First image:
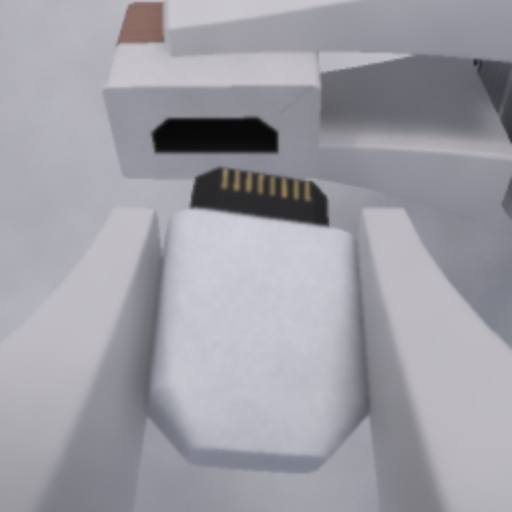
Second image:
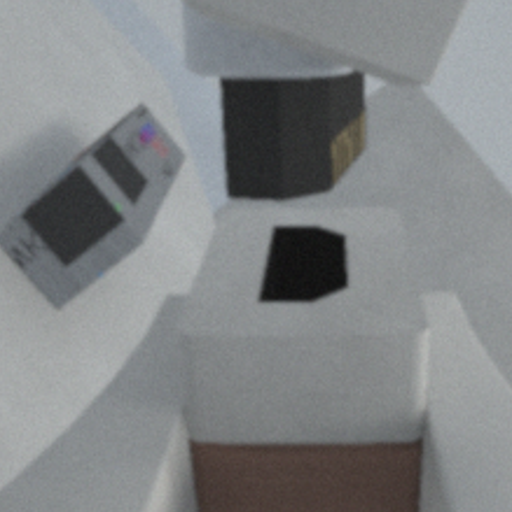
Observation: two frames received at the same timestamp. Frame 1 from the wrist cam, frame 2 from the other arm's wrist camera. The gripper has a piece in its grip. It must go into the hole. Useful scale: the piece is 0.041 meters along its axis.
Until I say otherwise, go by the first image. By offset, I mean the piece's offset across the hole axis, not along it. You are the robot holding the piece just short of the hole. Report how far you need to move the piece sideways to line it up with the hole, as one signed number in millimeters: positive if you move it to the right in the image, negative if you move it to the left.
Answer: -7.7 mm
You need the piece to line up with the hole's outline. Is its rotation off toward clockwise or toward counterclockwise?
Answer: It's off toward clockwise.
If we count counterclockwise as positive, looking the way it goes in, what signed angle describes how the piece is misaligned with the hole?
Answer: -13.4°
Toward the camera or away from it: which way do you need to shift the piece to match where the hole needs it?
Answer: Away
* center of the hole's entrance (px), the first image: x=214, y=135
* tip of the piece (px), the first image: x=261, y=189
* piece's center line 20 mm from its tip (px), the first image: x=258, y=306
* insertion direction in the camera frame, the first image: [-0.02, -0.71, 0.70]
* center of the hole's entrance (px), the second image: x=306, y=259
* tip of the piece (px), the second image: x=307, y=168
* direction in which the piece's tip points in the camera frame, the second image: [0.02, 0.96, 0.28]
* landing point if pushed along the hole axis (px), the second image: x=310, y=290
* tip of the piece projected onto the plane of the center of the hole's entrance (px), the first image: x=262, y=133
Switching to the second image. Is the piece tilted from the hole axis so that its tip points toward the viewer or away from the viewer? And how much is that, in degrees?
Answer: 0.3° toward
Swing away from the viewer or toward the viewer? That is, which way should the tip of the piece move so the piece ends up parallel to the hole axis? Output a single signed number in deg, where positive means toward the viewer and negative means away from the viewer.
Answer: -0.3
